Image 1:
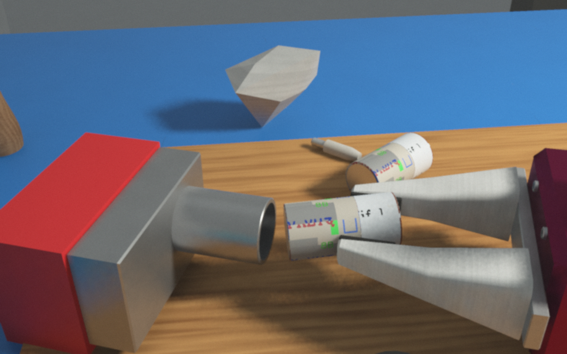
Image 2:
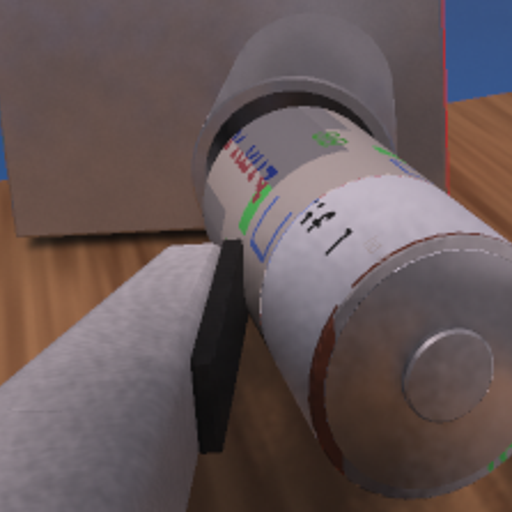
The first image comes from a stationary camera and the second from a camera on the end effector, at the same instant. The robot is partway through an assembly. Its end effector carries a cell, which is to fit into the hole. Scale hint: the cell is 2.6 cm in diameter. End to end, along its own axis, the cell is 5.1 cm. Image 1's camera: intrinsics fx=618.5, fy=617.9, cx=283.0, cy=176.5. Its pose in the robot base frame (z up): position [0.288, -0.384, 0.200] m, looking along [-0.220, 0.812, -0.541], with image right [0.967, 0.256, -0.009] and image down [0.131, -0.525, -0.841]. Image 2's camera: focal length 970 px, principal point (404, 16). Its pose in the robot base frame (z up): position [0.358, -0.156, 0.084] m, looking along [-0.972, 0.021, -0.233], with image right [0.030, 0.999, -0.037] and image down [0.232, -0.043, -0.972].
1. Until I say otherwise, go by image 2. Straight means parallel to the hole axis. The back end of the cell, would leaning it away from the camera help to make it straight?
Yes

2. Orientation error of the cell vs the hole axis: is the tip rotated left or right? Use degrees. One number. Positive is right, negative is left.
-19

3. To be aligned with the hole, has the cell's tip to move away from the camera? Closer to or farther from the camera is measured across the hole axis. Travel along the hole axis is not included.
Yes

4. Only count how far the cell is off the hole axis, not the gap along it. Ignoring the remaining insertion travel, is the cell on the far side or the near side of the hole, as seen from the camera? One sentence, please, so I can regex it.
It is on the near side.
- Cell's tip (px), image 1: (286, 232)
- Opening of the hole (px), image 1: (267, 231)
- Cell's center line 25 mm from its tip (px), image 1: (341, 226)
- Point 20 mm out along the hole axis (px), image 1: (310, 238)
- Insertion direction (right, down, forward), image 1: [-0.97, -0.13, 0.22]
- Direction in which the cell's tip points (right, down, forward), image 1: [-0.99, 0.11, -0.06]
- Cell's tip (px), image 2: (295, 196)
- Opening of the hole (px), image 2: (295, 176)
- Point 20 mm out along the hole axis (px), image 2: (282, 237)
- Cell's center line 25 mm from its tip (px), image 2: (355, 266)
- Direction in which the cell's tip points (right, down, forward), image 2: [-0.38, -0.15, 0.91]
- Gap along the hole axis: 8.6 mm
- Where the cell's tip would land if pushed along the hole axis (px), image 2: (300, 172)
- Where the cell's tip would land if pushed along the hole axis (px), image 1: (268, 229)

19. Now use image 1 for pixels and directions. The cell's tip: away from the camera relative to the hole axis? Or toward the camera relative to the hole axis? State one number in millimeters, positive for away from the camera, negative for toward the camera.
0.2
